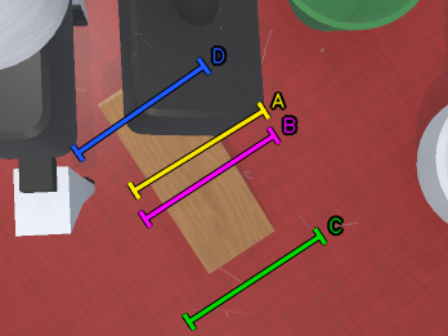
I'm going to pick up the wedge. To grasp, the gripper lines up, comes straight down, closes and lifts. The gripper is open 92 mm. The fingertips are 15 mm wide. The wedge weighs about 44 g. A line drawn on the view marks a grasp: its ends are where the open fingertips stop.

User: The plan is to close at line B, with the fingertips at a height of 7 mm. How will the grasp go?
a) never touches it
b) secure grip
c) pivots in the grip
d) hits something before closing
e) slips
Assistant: b
